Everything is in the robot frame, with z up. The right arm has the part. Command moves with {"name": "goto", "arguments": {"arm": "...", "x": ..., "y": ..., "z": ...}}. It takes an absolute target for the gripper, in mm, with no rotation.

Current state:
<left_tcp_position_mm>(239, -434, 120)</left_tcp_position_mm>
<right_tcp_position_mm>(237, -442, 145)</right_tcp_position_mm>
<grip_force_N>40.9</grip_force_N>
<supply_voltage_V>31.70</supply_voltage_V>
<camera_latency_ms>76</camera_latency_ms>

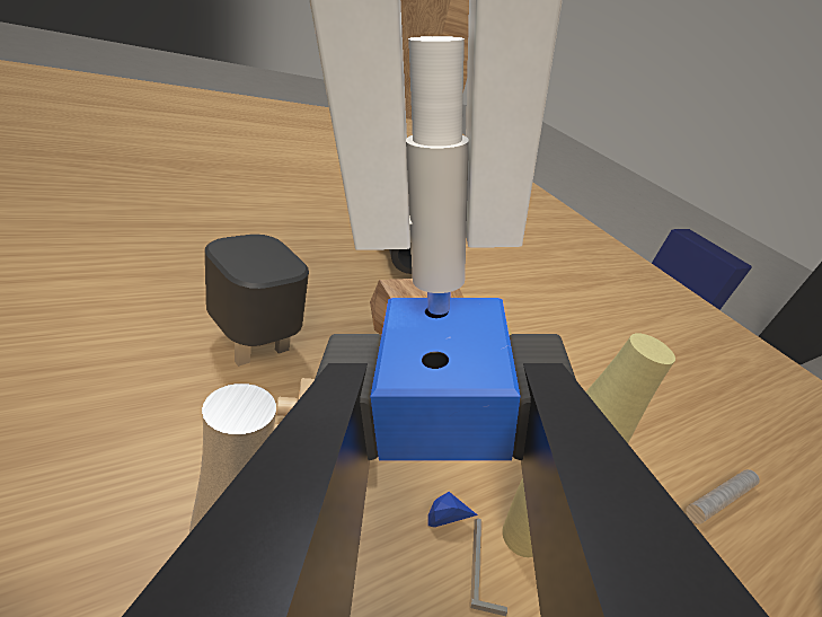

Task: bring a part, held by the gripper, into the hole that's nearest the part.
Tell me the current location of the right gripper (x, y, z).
(237, -442, 145)
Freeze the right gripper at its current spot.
{"name": "goto", "arguments": {"arm": "right", "x": 237, "y": -442, "z": 145}}
